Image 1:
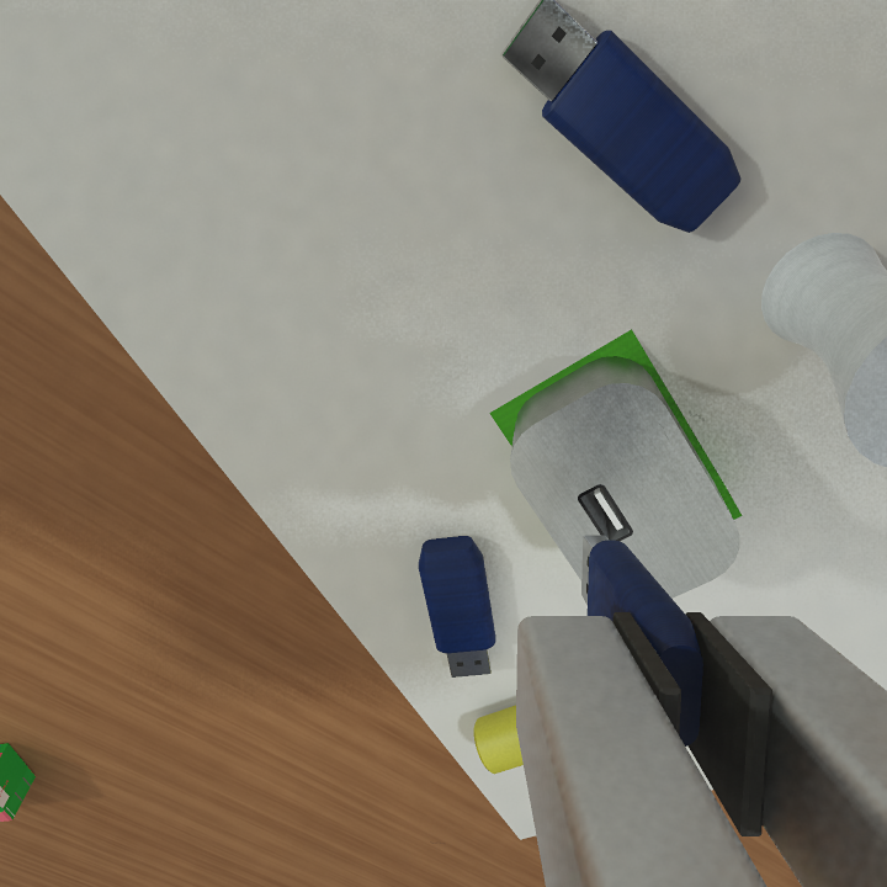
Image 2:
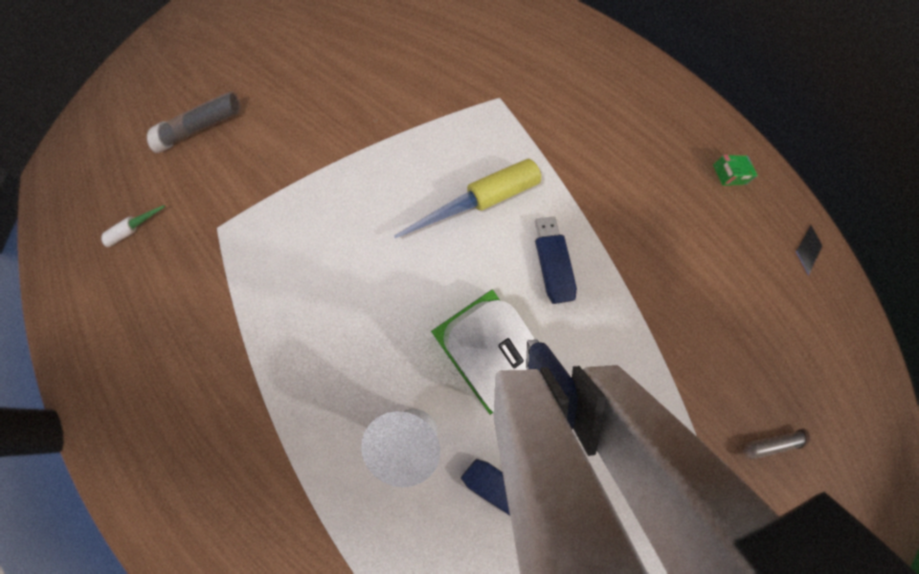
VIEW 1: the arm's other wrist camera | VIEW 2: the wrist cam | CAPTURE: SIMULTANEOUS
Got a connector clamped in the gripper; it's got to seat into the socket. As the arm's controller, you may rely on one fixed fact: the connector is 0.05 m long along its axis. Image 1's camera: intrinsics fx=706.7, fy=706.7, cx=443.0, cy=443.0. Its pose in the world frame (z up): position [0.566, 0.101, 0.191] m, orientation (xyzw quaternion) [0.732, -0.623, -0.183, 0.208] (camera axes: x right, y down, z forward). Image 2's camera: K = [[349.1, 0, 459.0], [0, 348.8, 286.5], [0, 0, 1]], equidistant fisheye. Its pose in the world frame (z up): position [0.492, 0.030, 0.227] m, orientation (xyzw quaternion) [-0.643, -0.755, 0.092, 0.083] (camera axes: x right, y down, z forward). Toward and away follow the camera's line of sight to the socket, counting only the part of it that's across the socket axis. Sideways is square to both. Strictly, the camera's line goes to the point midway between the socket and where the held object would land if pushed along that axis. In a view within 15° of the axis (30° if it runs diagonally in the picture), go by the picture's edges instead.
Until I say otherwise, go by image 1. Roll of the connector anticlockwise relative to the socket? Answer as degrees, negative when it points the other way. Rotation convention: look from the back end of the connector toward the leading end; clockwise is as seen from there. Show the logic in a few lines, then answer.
Across its leading end, its midline runs from x=581, y=565 to x=605, y=565
Matched to the socket, that would run from x=583, y=571 to x=603, y=559
So it's rolled about 33° clockwise
So: -33
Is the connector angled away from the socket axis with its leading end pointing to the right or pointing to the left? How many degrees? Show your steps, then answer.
Leading end at x=593, y=565
20 mm back along its center line: x=619, y=605
If it were straight, that would be at x=600, y=627
The difference has a component of 21.6 px to the right
At about 6.2 px/mm, that's 21.6 / 6.2 = 3.5 mm
Its back end leans asin(3.5 / 20) = 10° that way, so its leading end points to the left
So: 10 degrees left
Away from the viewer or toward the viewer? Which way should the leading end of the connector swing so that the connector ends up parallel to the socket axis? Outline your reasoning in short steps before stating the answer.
Leading end at x=593, y=565
20 mm back along its center line: x=619, y=605
If it were straight, that would be at x=600, y=627
The difference has a component of 18.8 px toward the viewer
At about 5.16 px/mm, that's 18.8 / 5.16 = 3.6 mm
Its back end leans asin(3.6 / 20) = 10° that way, so its leading end points away from the viewer
So: Toward
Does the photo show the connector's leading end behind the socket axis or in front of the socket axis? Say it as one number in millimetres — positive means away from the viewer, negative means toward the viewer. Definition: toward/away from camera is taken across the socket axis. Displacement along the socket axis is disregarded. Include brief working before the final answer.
Image 1: leading end at x=593, y=565, socket at x=605, y=515
Image 2: leading end at x=531, y=353, socket at x=511, y=353
Let g be the gap along the axis, d the offset away from image 1's camera, and s the offset to the right in image 1
s ≈ -3.6 mm
In image 1 it looks 9.2 mm out along the axis: 0.45 g + 0.89 d + 0.02 s = 9.2
In image 2 it looks 7.4 mm out along the axis: 0.31 g - 0.56 d - 0.77 s = 7.4
Solving: g = 17.6 mm, d = 1.5 mm
So: 1.5
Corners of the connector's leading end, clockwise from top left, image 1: x=582, y=535, x=606, y=535, x=604, y=595, x=581, y=595
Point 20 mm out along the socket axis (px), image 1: x=613, y=563
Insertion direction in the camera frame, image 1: [0.14, -0.36, 0.92]
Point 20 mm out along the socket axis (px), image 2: x=525, y=359
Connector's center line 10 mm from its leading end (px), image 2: x=536, y=362
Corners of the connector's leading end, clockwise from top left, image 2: x=526, y=339, x=537, y=339, x=535, y=367, x=525, y=367
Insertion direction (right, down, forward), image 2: [-0.14, 0.06, 0.99]
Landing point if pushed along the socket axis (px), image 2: x=518, y=348
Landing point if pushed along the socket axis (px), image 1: x=589, y=523
